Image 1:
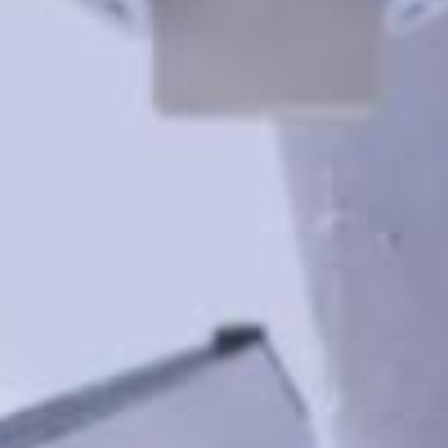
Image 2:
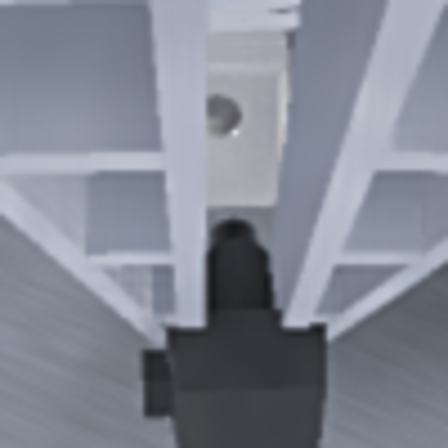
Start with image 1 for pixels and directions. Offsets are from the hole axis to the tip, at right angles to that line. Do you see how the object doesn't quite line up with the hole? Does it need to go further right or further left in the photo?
It needs to go further left.

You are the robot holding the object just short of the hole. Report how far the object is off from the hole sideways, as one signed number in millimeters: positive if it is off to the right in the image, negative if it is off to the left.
+2 mm

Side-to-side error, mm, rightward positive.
2 mm

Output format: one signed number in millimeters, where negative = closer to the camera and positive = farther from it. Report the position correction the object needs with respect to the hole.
1

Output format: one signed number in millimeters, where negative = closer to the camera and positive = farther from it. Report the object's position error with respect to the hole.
-1
